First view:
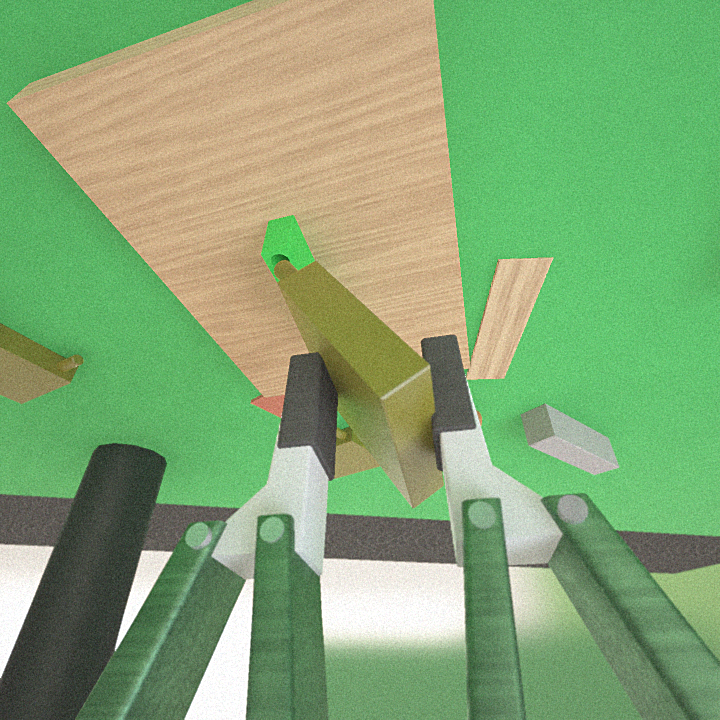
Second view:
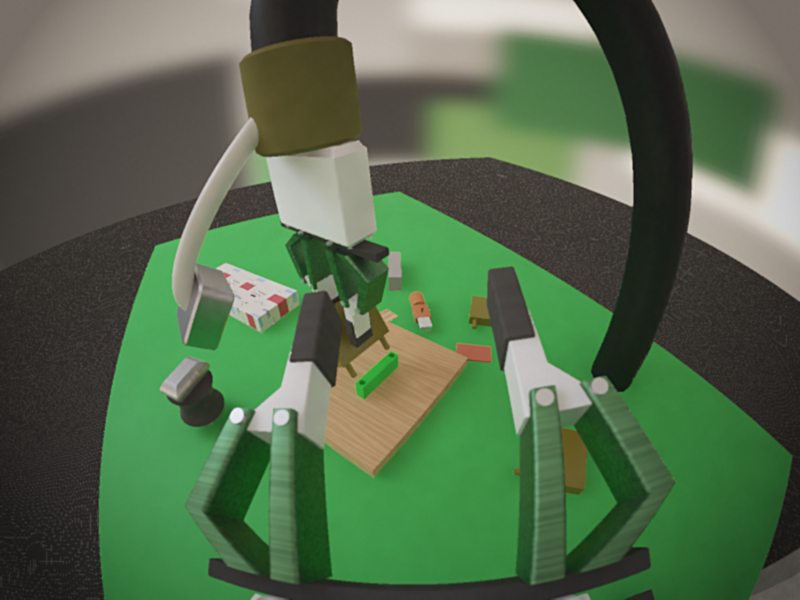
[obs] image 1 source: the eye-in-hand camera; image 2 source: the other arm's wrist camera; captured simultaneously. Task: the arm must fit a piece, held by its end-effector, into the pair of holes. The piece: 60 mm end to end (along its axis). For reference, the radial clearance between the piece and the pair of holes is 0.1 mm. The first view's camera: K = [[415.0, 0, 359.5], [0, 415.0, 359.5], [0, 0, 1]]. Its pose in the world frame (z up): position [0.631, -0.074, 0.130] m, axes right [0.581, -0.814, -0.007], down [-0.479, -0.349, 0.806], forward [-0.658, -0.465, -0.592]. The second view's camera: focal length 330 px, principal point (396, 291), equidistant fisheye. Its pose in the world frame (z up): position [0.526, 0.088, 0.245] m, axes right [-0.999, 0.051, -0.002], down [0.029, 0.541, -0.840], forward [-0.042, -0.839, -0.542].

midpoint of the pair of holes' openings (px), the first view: (305, 307)
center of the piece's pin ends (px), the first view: (304, 320)
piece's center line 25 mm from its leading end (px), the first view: (343, 364)
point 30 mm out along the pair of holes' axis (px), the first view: (297, 379)
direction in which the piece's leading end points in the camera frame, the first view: [-0.54, -0.58, 0.62]
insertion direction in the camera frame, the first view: [0.01, -0.81, 0.59]
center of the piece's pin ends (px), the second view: (371, 362)
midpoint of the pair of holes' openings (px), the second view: (377, 368)
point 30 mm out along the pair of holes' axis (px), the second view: (376, 343)
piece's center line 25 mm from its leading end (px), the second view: (358, 338)
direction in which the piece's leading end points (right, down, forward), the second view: [0.46, 0.87, 0.17]
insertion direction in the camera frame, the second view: [0.00, 0.84, 0.54]
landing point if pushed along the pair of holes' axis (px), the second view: (372, 370)
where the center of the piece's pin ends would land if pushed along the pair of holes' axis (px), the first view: (307, 298)

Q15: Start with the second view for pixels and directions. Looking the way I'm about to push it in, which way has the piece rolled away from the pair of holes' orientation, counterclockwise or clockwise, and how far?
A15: Clockwise, 5°.

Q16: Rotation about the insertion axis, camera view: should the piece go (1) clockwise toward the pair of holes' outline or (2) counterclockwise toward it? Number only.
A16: 2

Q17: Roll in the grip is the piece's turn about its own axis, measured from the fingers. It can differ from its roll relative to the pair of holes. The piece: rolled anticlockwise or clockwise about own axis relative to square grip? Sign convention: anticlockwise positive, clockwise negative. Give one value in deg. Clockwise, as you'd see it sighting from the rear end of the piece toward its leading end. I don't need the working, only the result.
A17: +1

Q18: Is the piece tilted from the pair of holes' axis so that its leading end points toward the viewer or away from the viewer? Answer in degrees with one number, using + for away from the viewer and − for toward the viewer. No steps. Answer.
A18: -24

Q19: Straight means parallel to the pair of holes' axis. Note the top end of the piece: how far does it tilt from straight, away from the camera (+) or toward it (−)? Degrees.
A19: 24°

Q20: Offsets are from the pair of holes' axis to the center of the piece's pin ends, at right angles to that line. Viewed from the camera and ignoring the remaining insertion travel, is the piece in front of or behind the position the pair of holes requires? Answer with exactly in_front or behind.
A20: in_front

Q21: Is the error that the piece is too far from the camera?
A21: No
